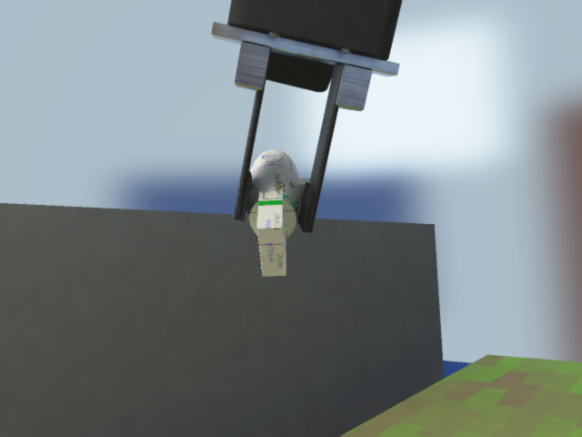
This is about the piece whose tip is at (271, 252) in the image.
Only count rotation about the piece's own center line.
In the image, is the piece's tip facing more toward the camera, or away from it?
Toward
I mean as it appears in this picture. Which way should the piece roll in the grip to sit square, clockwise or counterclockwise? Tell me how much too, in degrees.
Clockwise, 15.6°
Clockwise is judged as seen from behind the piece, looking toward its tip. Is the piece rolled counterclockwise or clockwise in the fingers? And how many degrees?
Clockwise, 15.6°
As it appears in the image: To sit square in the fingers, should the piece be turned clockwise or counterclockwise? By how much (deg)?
Clockwise, 15.6°
